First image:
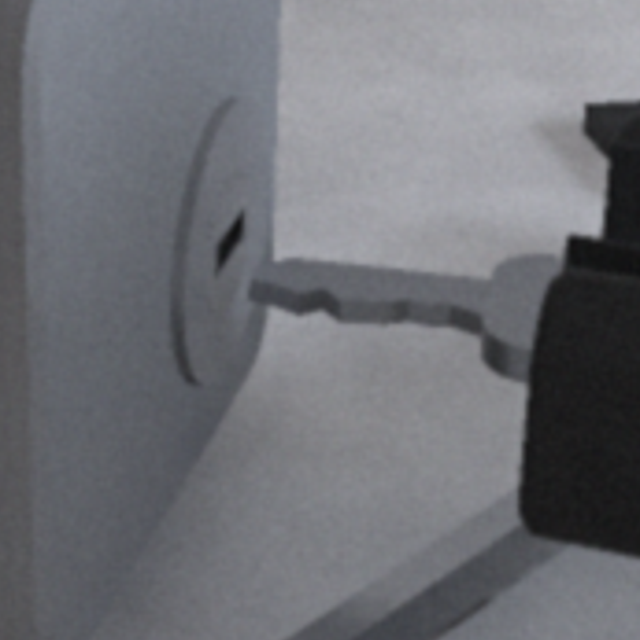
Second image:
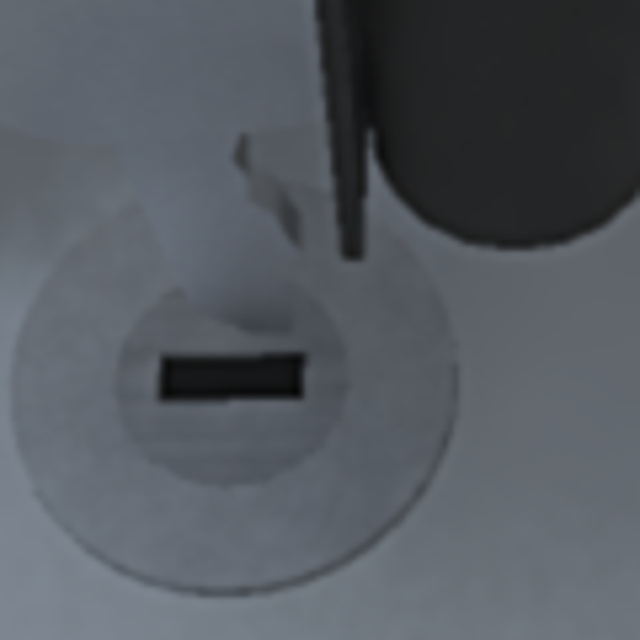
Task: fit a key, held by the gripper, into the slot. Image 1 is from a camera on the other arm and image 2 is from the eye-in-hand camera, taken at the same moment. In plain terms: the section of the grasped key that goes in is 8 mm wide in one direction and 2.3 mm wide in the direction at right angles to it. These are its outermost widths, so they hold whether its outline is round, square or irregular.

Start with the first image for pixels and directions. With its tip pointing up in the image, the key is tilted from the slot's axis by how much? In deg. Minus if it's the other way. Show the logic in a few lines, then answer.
Tip at [251, 283]
20 mm back along its center line: [473, 309]
If it were straight, that would be at [471, 317]
The difference has a component of 8.5 px up in the image
At about 11.35 px/mm, that's 8.5 / 11.35 = 0.7 mm
Its tail end leans asin(0.7 / 20) = 2° that way, so its tip points down in the image
Answer: -2
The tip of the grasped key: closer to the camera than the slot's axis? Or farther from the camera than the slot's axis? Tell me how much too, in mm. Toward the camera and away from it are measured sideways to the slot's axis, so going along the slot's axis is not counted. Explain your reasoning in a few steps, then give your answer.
The first image: tip at [251, 283], slot at [229, 241]
The second image: tip at [274, 315], slot at [231, 377]
Let g be the gap along the axis, d the offset away from the first image's camera, and s the offset downward in the first image
s ≈ 3.5 mm
In the first image it looks 2.5 mm out along the axis: 0.97 g + 0.25 d = 2.5
In the second image it looks 3.5 mm across the axis (right is positive): -0.7 d + 0.71 s = 3.5
Solving: g = 3.0 mm, d = -1.5 mm
Answer: Closer, 1.5 mm
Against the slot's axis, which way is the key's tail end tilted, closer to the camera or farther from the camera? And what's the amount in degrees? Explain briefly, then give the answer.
If it were straight, the key would be seen about 76° from end-on
It's seen about 80° from end-on
Its tail end leans 80 - 76 = 4° farther from the camera, so its tip points closer to the camera
Answer: Farther, 4 deg
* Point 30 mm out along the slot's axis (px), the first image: [558, 290]
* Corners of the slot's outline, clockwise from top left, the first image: [243, 207], [242, 237], [214, 277], [215, 246]
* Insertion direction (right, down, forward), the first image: [-0.95, -0.13, 0.27]
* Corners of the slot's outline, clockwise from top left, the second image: [159, 355], [305, 353], [304, 400], [157, 402]
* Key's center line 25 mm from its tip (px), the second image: [164, 61]
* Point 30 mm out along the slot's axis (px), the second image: [138, 81]
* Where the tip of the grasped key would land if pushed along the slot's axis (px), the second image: [280, 339]
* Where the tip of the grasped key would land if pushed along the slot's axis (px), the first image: [219, 278]
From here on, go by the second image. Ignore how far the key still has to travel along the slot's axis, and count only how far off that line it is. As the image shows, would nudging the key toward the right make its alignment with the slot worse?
Yes
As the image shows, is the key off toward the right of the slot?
Yes
